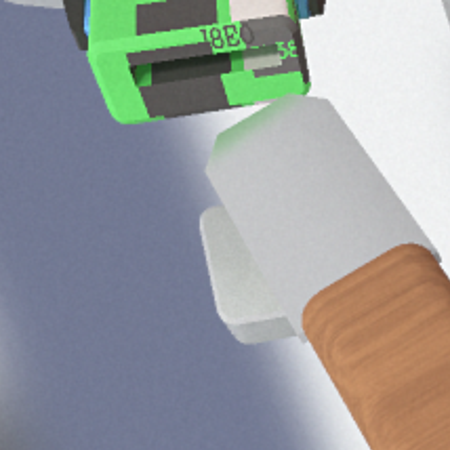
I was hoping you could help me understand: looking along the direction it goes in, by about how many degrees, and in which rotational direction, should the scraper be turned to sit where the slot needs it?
13° clockwise

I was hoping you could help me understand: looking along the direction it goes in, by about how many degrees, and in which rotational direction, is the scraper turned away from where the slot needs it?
13° counterclockwise

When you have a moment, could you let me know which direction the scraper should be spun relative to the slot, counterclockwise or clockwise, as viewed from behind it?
Clockwise

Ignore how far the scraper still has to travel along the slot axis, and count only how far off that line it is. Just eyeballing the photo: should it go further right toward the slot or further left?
It should go further left.

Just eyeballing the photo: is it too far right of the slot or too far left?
It's too far right.

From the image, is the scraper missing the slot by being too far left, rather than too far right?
No

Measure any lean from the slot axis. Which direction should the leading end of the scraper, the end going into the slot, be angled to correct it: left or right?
right

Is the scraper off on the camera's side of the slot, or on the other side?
the other side
